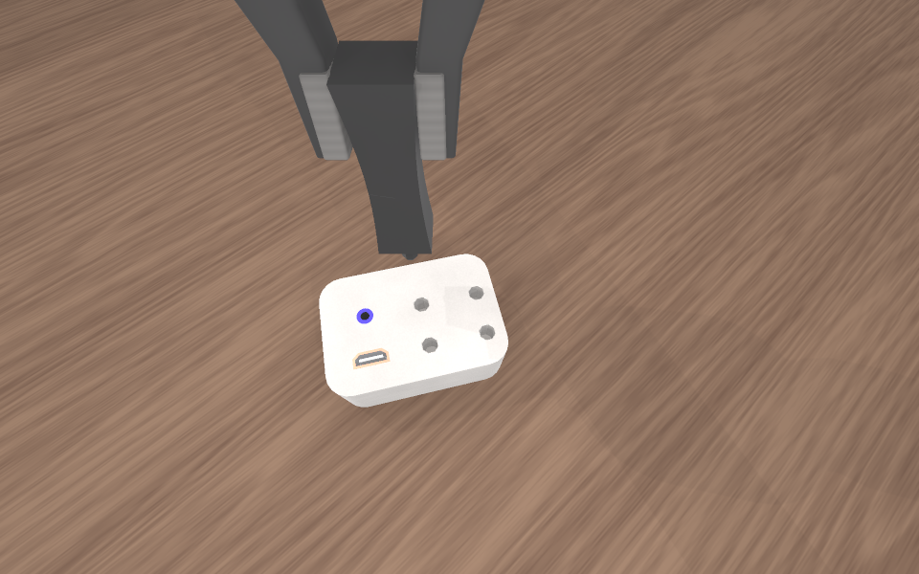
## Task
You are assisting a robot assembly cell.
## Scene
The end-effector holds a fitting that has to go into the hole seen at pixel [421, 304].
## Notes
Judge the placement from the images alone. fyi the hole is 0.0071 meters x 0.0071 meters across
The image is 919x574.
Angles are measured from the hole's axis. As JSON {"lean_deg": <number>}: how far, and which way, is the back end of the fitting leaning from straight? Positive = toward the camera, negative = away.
{"lean_deg": -5.1}

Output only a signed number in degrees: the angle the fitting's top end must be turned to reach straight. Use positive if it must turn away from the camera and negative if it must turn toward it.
-5.1

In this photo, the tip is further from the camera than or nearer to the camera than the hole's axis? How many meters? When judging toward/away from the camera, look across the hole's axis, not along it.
0.0127 m further

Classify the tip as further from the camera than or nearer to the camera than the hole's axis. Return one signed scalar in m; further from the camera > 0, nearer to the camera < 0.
+0.0127
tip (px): (410, 255)
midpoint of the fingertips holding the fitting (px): (388, 142)
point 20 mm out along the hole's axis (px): (417, 286)
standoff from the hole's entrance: 0.0267 m
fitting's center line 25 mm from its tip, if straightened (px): (403, 222)
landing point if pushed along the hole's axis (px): (416, 281)
